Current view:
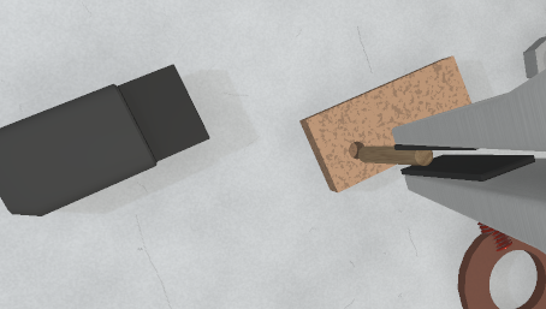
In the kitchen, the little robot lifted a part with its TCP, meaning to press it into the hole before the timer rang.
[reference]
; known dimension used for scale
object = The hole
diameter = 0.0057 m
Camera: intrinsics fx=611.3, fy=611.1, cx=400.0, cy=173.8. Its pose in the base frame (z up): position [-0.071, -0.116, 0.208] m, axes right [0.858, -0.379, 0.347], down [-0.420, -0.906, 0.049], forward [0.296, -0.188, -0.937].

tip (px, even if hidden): (365, 154)
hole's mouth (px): (357, 150)
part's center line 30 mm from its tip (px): (408, 155)
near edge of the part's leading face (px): (359, 154)
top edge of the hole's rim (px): (357, 141)
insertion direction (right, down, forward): [-0.35, -0.05, 0.94]
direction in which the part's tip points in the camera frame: [-0.41, -0.04, 0.91]
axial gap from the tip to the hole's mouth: 19.0 mm
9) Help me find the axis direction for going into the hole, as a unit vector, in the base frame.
[0.00, 0.00, -1.00]
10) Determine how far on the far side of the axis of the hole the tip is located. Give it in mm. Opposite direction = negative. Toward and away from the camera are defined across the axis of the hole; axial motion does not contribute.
-3.1
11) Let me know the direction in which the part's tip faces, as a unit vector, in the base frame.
[-0.06, 0.02, -1.00]
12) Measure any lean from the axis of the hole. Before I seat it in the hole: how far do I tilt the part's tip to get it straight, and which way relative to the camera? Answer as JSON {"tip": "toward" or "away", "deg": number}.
{"tip": "away", "deg": 4}
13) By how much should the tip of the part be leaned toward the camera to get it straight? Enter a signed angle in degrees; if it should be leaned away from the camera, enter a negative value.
-4°
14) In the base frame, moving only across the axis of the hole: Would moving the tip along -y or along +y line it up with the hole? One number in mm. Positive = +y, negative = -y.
-0.4
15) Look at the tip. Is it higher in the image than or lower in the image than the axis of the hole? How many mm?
lower, 1.2 mm
